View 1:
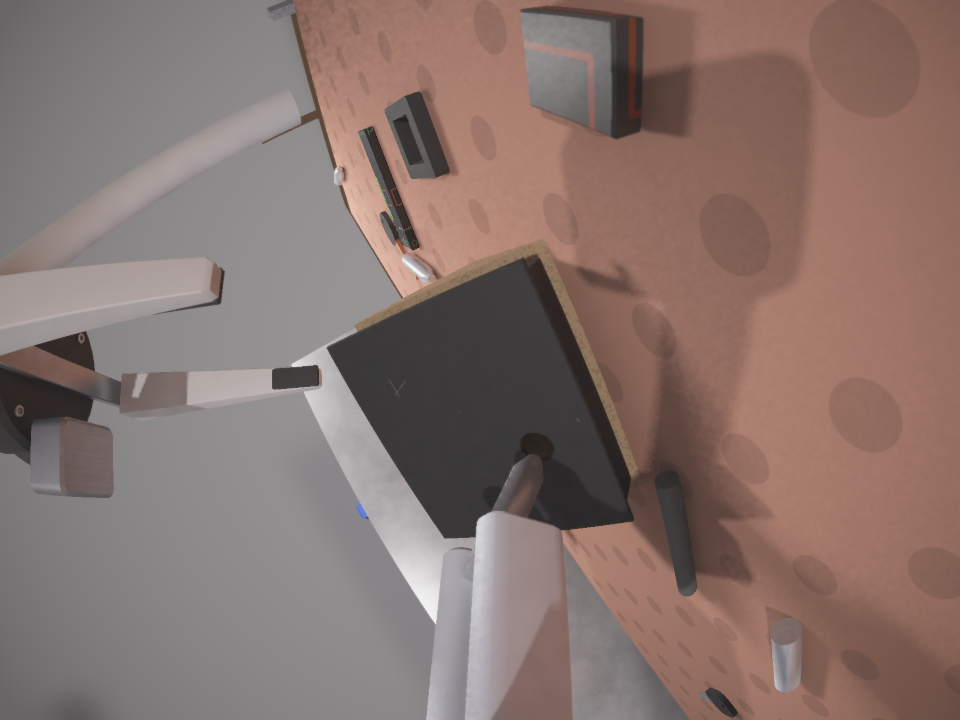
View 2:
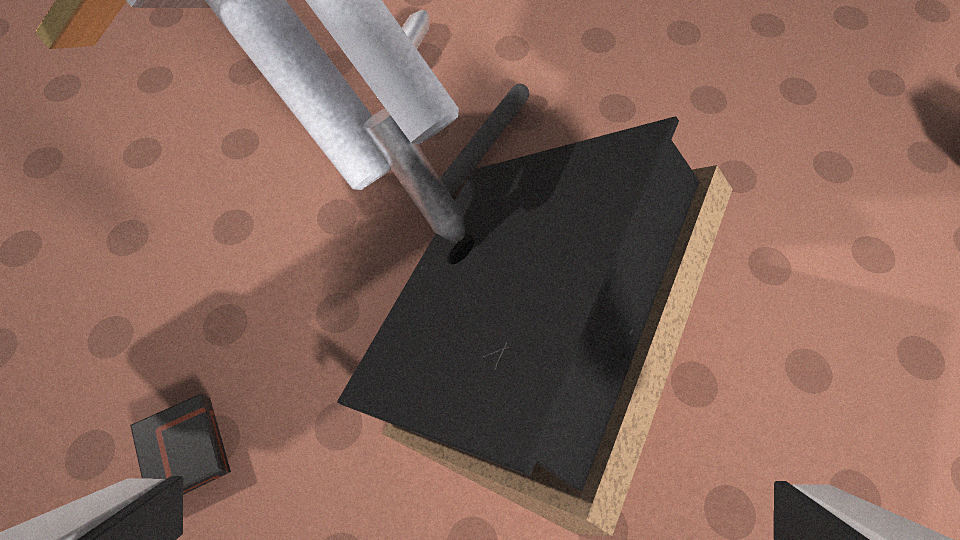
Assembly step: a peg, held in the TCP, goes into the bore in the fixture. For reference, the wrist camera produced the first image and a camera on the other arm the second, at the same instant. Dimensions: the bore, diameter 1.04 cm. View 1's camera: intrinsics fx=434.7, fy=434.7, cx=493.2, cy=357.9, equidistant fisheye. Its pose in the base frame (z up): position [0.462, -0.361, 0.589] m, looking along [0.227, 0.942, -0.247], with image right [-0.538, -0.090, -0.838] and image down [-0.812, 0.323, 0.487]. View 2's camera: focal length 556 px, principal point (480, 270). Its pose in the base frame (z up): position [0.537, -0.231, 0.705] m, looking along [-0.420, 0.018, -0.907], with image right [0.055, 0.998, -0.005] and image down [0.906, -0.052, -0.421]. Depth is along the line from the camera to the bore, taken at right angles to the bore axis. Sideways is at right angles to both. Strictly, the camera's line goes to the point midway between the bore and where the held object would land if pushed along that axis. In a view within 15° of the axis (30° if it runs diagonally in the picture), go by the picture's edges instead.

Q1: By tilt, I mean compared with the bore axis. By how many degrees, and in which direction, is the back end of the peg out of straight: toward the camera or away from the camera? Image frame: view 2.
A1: 3°, toward the camera
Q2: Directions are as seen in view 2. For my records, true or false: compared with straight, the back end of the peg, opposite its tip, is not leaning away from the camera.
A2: True
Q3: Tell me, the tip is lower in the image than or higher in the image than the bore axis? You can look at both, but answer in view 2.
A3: higher
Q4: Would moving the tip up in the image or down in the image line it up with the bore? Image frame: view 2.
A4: down
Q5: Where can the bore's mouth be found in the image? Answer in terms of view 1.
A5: (536, 447)
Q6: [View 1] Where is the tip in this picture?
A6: (534, 459)
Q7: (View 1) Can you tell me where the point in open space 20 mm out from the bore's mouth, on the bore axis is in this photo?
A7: (516, 491)
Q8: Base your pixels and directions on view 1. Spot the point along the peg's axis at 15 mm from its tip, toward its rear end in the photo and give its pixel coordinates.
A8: (516, 499)
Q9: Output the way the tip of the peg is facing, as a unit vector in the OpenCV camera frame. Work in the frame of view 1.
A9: [0.38, -0.60, 0.71]
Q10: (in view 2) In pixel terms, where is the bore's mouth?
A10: (460, 249)
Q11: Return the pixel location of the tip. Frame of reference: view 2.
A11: (458, 237)
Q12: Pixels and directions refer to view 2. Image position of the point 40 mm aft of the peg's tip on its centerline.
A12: (380, 120)
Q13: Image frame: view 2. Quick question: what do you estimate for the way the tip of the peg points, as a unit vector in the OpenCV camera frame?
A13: [0.46, 0.70, 0.54]
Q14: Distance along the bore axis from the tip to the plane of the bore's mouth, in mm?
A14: 3.1 mm
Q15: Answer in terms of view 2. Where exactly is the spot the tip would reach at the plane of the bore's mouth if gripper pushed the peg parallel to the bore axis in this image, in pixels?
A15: (465, 243)
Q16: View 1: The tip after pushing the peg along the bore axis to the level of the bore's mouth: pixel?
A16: (537, 453)
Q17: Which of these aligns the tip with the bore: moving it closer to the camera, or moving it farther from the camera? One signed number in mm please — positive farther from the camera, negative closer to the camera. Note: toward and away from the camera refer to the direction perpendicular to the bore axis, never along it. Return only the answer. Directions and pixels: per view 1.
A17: -1.9
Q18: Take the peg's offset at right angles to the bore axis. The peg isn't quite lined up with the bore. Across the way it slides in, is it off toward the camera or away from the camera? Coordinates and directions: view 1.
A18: away
